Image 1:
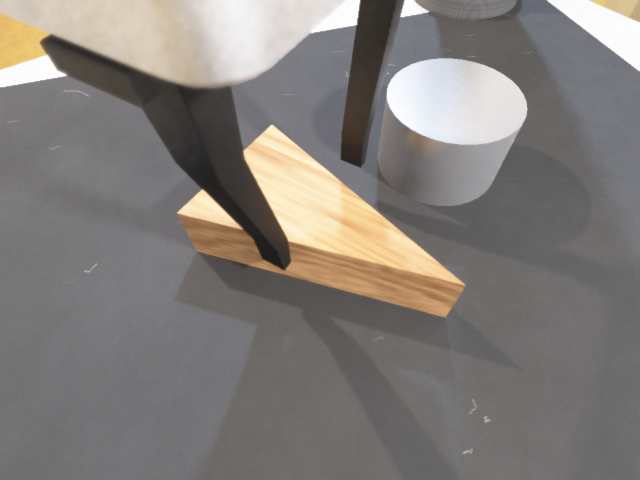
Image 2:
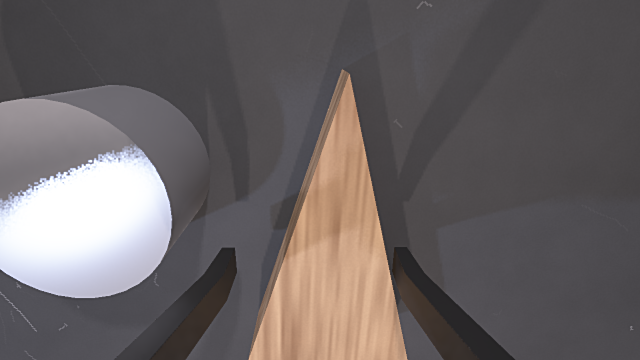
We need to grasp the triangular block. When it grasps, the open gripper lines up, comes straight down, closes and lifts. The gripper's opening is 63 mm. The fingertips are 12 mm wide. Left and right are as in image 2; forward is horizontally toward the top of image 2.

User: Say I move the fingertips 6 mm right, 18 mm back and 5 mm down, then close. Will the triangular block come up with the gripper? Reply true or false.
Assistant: true

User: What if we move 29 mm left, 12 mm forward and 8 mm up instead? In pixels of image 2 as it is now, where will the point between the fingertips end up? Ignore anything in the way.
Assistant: (234, 245)

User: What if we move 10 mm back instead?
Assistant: (314, 280)
